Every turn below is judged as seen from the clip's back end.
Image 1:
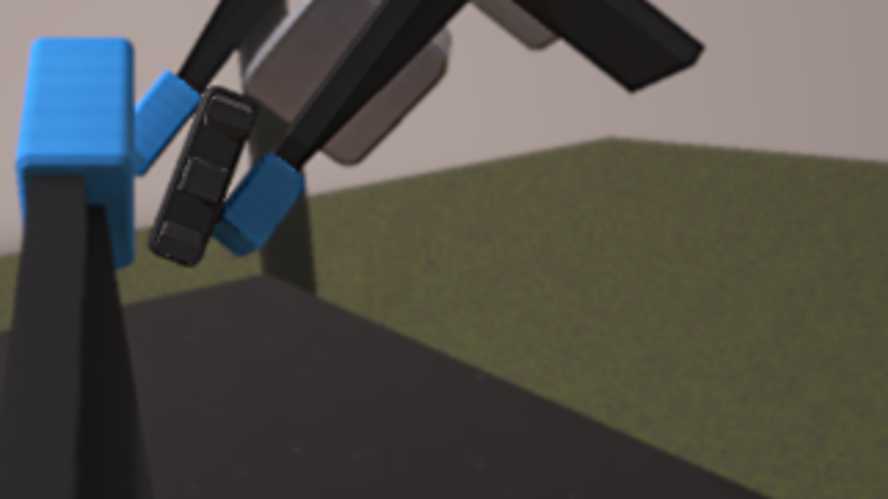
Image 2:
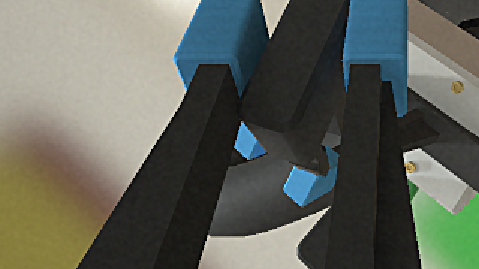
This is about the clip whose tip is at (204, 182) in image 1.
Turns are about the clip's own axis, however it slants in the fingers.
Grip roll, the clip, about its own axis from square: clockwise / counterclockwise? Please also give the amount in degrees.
clockwise, 18 degrees
